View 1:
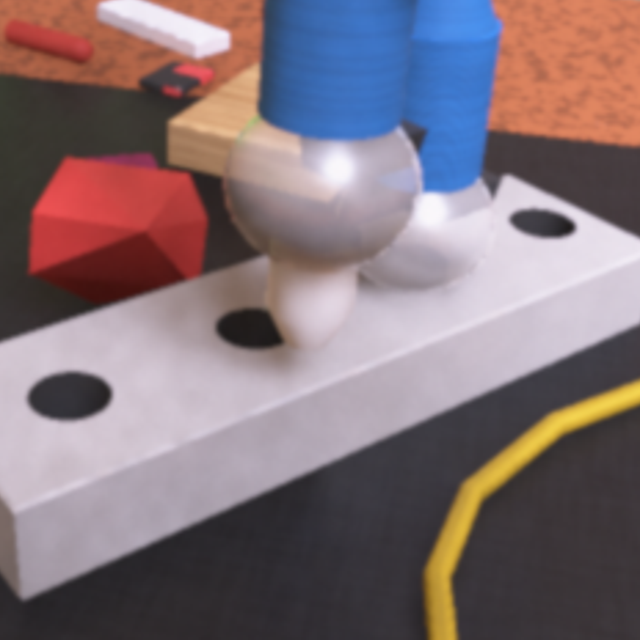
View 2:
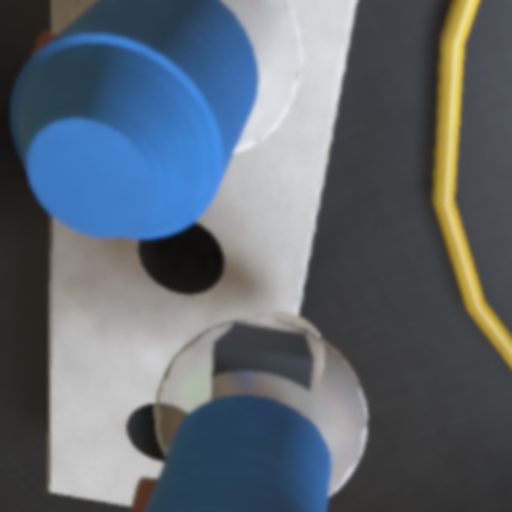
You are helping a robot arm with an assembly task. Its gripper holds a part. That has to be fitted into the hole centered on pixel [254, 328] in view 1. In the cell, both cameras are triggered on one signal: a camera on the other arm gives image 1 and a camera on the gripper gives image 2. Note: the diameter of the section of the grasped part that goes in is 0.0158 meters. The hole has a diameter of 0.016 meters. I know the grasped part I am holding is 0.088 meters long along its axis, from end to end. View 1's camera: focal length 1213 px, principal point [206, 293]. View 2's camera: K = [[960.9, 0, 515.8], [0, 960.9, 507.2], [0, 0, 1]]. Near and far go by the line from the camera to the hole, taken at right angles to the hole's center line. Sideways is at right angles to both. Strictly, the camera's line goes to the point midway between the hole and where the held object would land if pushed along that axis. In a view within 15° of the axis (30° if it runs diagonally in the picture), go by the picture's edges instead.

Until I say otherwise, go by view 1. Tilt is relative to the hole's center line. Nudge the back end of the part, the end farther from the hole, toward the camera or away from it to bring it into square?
Toward the camera

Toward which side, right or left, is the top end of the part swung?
right

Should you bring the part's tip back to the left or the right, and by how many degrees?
The right, 2°

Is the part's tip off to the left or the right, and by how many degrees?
The left, 2°

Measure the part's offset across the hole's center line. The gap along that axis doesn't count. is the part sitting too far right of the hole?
yes

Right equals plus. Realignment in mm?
-10.0 mm

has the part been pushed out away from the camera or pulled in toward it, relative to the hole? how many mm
pulled in toward the camera, 19.7 mm

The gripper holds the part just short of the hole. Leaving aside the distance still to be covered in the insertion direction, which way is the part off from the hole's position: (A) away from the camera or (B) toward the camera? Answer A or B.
B
